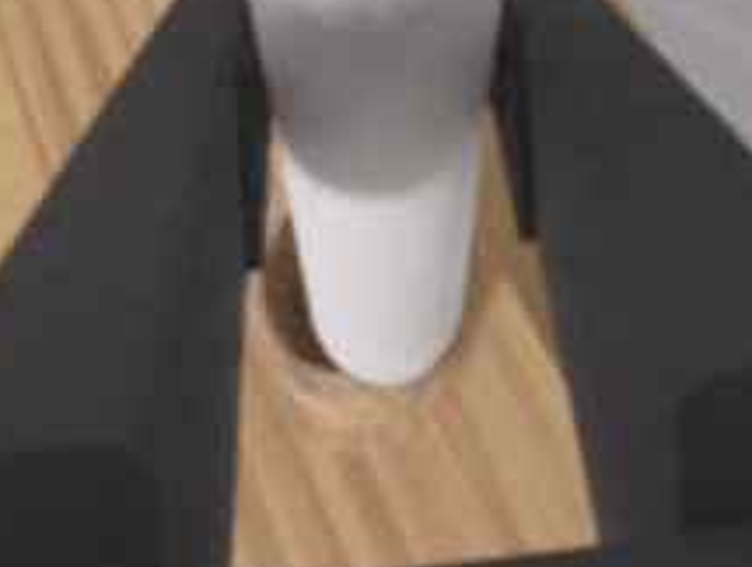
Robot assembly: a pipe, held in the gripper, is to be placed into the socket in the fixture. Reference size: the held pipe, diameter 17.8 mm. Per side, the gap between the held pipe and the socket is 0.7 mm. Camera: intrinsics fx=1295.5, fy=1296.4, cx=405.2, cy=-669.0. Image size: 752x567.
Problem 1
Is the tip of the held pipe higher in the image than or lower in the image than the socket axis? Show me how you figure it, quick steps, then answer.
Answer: Lower end at (386, 286), socket at (342, 270)
Gap along the axis ≈ 9.4 mm
Pushed straight in, it lands at (393, 305)
Its miss has a component of 35.6 px down in the image
Scale that way ≈ 9.94 px/mm
Offset = 35.6 / 9.94 = 3.6 mm
Final answer: Lower
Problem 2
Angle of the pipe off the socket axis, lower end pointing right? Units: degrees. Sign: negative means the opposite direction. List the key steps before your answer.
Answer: Lower end at (386, 286)
50 mm back along its center line: (381, 150)
If it were straight, that would be at (339, 154)
The difference has a component of 42.6 px right
At about 10.96 px/mm, that's 42.6 / 10.96 = 3.9 mm
Its top leans asin(3.9 / 50) = 4° that way, so its lower end points left
Final answer: -4
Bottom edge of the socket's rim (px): (339, 368)
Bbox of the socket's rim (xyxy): [266, 181, 418, 367]
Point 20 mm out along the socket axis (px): (323, 227)
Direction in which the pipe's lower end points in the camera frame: [0.00, 0.74, 0.67]
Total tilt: 4 deg
